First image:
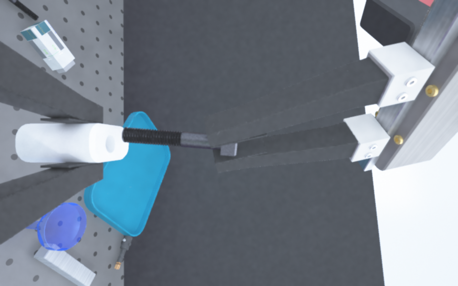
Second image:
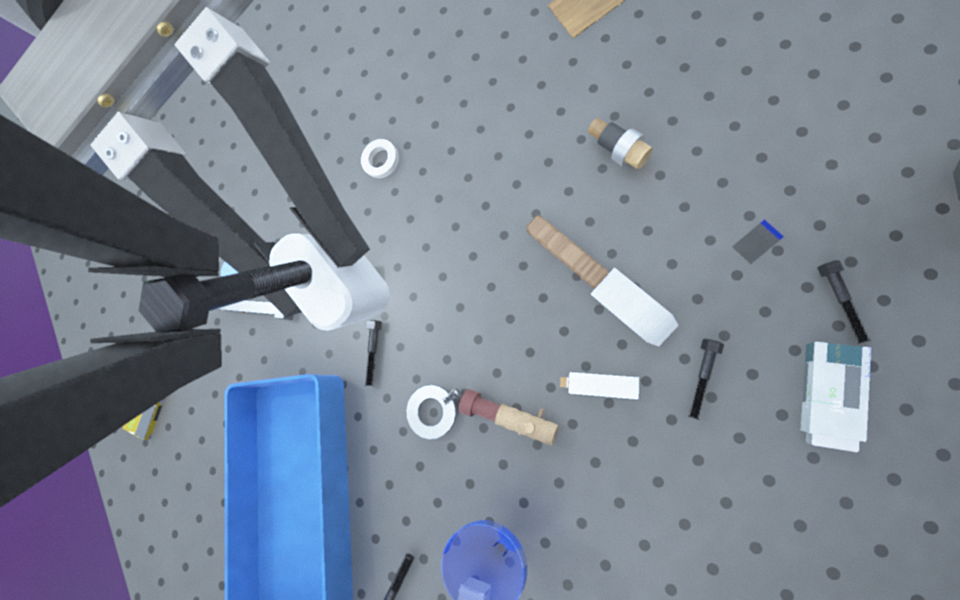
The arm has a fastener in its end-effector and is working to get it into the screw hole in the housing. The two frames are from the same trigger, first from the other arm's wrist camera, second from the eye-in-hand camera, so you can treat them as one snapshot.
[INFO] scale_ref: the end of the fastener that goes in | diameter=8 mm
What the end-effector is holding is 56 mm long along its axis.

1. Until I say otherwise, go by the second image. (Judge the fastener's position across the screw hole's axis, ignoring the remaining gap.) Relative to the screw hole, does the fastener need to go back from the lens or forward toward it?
Back from the lens, 5 mm.
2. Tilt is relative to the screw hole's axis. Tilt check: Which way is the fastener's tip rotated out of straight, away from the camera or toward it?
The tip is rotated 1.6° toward the camera.
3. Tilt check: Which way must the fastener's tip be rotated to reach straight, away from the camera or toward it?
The tip must be rotated 1.6° away from the camera.
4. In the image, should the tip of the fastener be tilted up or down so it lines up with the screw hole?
down
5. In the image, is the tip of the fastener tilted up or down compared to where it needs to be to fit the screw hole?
up
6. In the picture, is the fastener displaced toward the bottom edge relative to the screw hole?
No
